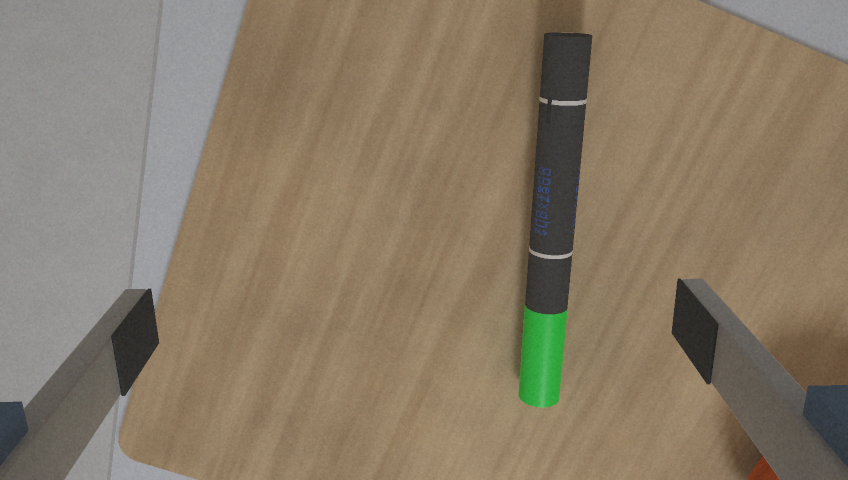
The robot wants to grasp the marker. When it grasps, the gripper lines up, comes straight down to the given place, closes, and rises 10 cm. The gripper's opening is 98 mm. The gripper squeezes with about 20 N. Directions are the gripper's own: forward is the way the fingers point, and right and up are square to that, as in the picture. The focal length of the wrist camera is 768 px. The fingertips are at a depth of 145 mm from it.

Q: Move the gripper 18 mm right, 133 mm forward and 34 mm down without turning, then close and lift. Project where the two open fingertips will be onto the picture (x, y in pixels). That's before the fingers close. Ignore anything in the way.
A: [329, 238] and [596, 233]

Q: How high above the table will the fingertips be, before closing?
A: 8 mm

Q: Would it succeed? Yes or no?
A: Yes

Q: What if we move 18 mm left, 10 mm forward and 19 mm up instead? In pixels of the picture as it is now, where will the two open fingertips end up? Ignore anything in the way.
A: [64, 206] and [573, 198]

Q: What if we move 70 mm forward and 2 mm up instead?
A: [235, 195] and [594, 189]

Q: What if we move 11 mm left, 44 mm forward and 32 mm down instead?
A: [182, 355] and [564, 347]

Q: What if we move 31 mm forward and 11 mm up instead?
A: [192, 207] and [633, 200]

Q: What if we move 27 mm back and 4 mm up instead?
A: [97, 372] and [733, 359]
